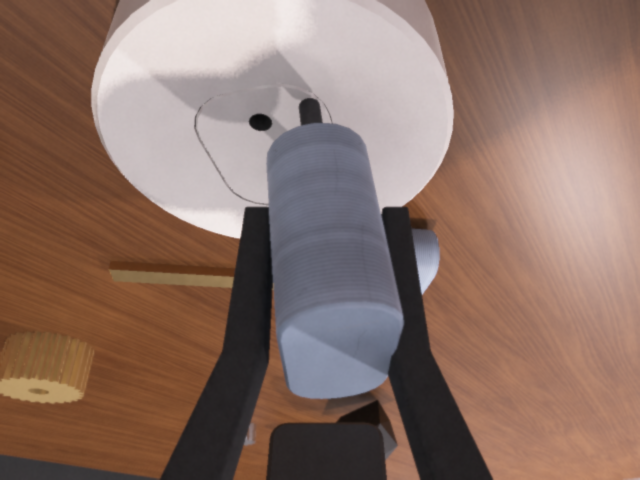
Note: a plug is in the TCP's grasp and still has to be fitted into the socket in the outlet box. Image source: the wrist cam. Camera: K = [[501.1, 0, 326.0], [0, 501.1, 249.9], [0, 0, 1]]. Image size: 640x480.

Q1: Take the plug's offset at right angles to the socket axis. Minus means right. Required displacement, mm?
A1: 8 mm
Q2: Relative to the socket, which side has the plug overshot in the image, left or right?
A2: Right
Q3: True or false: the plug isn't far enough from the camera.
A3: True
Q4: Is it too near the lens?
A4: Yes
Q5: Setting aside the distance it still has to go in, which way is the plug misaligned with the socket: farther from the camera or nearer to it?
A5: Nearer
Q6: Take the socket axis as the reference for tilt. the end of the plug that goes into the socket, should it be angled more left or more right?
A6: right
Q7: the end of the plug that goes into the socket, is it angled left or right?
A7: left
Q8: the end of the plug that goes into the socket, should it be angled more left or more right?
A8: right
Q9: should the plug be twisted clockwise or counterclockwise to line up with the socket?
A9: counterclockwise
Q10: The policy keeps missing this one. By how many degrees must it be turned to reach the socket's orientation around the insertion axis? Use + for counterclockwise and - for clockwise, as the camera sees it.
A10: 13°
